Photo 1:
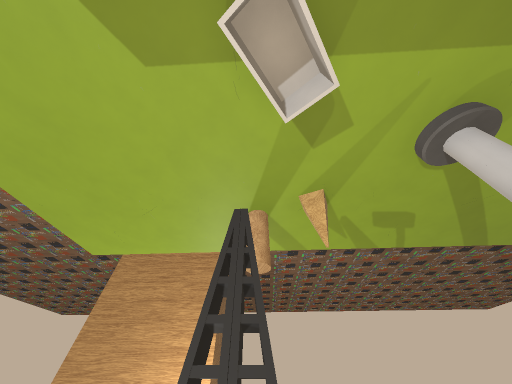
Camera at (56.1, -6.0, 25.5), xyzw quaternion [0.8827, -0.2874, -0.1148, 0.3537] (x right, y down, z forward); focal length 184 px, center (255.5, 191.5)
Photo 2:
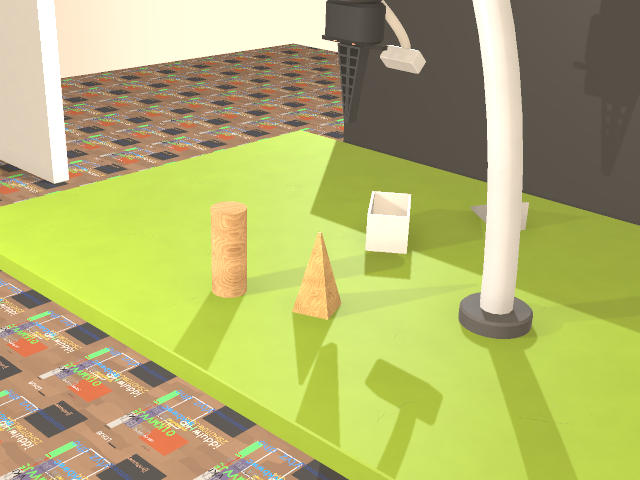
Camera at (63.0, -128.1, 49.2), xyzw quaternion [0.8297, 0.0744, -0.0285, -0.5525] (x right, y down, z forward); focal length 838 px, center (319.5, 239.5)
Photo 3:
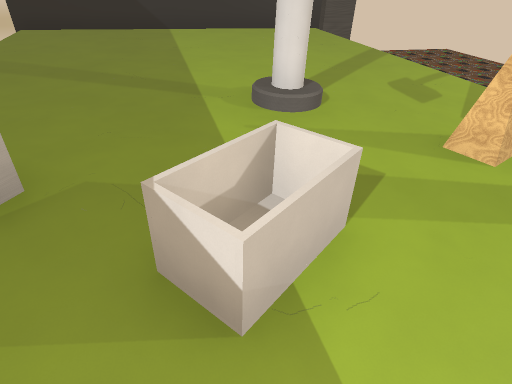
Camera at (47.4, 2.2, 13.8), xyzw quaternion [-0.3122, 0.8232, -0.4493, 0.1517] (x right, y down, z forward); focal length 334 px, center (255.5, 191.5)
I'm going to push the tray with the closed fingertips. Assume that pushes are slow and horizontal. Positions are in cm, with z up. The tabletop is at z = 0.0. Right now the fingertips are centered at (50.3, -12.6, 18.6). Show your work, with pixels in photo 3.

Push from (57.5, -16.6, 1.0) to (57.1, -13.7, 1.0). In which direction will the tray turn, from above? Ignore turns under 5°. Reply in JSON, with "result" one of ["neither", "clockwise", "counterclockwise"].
Center of mass: (261, 215)
Path: (314, 182) to (294, 201)
The line of the push goes through the center of mass.
That leaves almost no lever to turn it.
Answer: {"result": "neither"}
